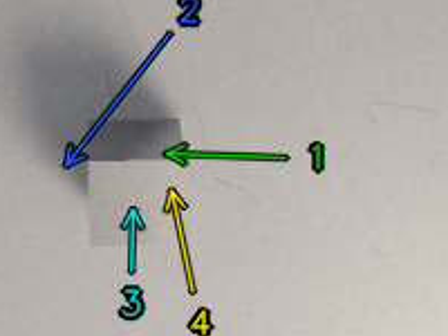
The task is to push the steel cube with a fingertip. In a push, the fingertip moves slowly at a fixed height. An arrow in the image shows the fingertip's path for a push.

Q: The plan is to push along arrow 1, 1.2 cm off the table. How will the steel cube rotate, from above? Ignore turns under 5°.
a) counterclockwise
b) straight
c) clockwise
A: a
